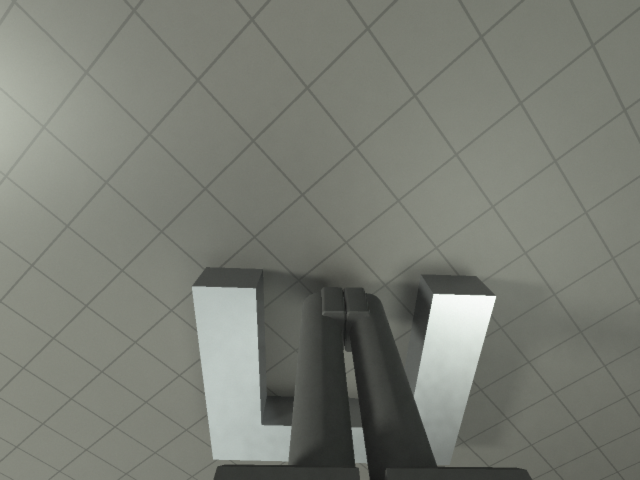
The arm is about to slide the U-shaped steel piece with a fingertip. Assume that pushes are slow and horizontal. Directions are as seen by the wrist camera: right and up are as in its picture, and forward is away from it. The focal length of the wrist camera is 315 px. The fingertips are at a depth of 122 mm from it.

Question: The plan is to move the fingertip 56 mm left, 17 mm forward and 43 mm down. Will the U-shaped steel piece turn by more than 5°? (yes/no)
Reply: yes

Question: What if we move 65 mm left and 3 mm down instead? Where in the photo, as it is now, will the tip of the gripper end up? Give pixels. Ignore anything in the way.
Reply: (172, 312)
